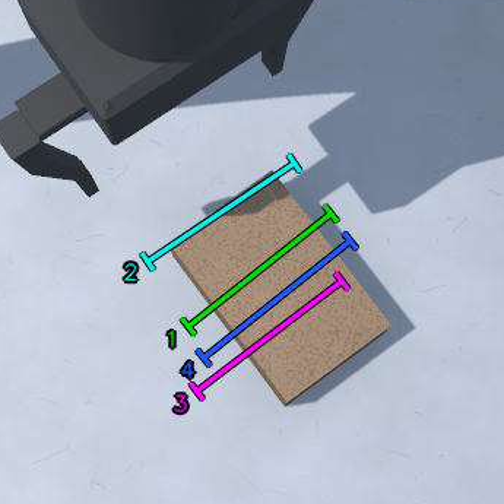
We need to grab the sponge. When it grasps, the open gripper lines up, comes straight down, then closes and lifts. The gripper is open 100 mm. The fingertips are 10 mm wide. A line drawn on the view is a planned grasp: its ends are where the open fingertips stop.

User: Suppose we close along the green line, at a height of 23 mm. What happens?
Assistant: It's held firmly, and lifts cleanly.
